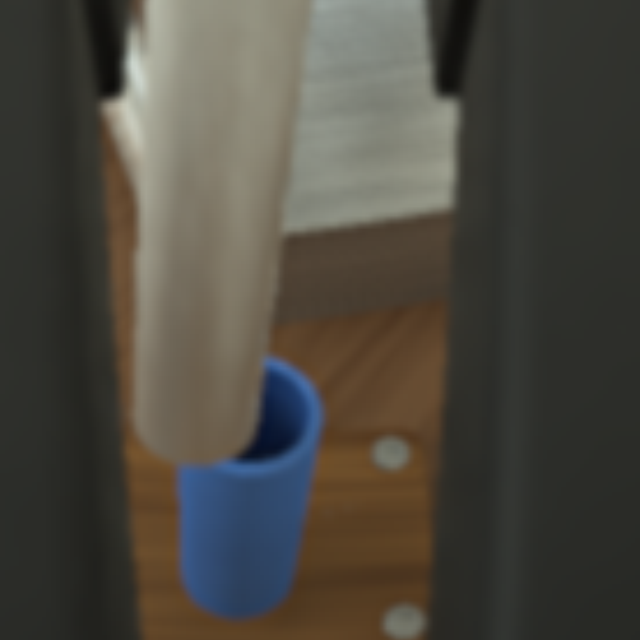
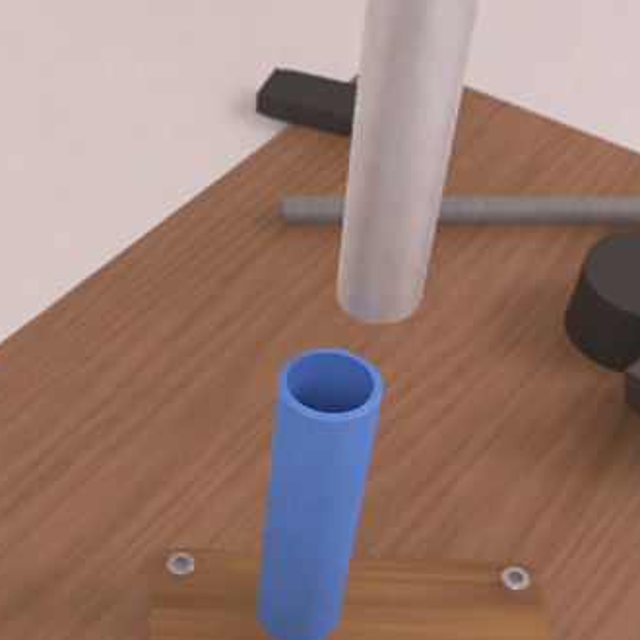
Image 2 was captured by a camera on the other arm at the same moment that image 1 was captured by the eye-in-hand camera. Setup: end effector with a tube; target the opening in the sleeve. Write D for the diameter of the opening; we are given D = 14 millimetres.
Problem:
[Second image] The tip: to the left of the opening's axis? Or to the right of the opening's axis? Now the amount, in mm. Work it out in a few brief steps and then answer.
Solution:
Tip at (378, 292), opening at (330, 382)
Gap along the axis ≈ 12.8 mm
Pushed straight in, it lands at (367, 355)
Its miss has a component of 32.8 px right
Scale that way ≈ 6.24 px/mm
Offset = 32.8 / 6.24 = 5.3 mm
So: Right, 5.3 mm
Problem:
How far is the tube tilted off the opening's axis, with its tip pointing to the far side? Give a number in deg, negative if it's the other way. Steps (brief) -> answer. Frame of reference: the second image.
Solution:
If it were straight, the tube would be seen about 52° from end-on
It's seen about 44° from end-on
Its upper end leans 52 - 44 = 8° to the near side, so its tip points to the far side
So: +8
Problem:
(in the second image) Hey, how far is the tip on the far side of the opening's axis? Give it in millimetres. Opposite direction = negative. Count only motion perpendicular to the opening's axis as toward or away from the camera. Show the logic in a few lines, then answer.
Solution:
The second image: tip at (378, 292), opening at (330, 382)
The first image: tip at (194, 417), opening at (250, 412)
Let g be the gap along the axis, d the offset away from the second image's camera, and s the offset to the right in the second image
s ≈ 5.3 mm
In the second image it looks 14.4 mm out along the axis: 0.74 g + 0.68 d - 0.01 s = 14.4
In the first image it looks -1.0 mm out along the axis: 0.42 g - 0.9 d + 0.06 s = -1.0
Solving: g = 12.7 mm, d = 7.4 mm
So: +7.4
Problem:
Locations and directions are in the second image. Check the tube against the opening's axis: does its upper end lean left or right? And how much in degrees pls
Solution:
Left, 1 degree
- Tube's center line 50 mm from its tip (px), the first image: (221, 105)
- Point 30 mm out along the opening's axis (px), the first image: (259, 293)
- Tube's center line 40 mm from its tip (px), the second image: (413, 59)
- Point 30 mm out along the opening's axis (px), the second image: (353, 221)
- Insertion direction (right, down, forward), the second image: [-0.01, 0.60, 0.80]
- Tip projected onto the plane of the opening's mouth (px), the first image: (194, 461)
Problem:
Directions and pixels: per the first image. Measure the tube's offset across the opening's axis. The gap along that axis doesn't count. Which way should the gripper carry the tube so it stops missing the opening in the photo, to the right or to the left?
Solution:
It should carry it to the right.
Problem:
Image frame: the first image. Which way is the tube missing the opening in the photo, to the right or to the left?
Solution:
It's missing it to the left.
